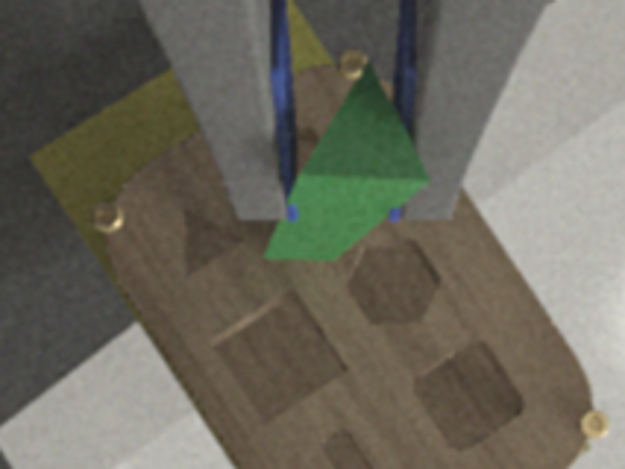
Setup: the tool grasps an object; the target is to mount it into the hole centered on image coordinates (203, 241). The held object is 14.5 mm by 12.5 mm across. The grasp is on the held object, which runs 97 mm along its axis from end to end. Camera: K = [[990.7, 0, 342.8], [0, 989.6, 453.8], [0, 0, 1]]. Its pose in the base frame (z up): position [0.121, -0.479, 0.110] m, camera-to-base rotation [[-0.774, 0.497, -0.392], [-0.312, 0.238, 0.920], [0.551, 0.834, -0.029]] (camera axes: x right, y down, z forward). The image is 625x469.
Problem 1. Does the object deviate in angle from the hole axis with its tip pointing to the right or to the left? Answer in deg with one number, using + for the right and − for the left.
-3

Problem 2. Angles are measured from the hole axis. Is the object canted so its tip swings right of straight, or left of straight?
Left

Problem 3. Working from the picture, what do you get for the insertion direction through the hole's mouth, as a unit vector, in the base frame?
[-0.33, 0.94, 0.00]

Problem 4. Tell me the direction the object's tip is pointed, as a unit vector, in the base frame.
[-0.35, 0.92, -0.18]

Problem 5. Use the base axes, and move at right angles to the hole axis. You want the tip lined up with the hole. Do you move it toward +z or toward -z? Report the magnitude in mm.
-z, 10 mm

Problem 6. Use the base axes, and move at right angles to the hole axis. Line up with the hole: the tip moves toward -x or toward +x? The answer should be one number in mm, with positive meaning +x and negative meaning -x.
16

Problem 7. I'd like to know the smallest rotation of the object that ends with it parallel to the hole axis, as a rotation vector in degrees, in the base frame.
[10, 3, -1]

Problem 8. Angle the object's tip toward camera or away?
toward

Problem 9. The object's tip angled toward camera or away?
away

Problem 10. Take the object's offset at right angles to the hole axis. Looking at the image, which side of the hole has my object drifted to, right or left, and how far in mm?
Right, 19 mm

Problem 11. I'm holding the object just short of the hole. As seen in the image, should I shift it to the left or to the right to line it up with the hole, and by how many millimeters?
To the left, 19 mm

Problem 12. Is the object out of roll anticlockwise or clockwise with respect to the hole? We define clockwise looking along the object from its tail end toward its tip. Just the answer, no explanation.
Clockwise

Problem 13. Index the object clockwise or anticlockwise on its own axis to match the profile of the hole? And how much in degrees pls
Anticlockwise, 34°

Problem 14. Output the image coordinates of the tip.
[298, 238]

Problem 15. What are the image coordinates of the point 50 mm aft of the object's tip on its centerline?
[323, 202]

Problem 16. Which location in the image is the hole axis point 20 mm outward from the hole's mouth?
[192, 212]

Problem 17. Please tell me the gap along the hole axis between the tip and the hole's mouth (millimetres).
1 mm

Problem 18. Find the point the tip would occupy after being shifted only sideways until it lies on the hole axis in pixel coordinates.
[203, 239]

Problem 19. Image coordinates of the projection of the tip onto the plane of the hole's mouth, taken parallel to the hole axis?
[298, 240]
